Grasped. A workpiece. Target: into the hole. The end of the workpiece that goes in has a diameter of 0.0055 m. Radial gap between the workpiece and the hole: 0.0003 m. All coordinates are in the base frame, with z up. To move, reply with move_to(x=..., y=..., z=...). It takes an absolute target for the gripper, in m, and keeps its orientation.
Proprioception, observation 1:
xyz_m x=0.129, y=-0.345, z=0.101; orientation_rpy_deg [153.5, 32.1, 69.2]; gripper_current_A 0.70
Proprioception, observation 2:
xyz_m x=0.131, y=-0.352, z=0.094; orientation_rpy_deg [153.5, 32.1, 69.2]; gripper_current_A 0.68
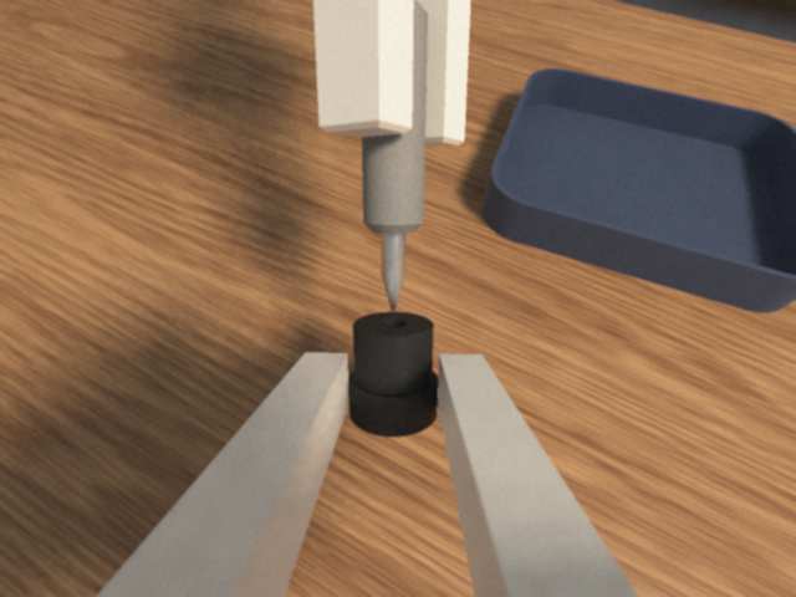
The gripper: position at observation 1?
x=0.129, y=-0.345, z=0.101
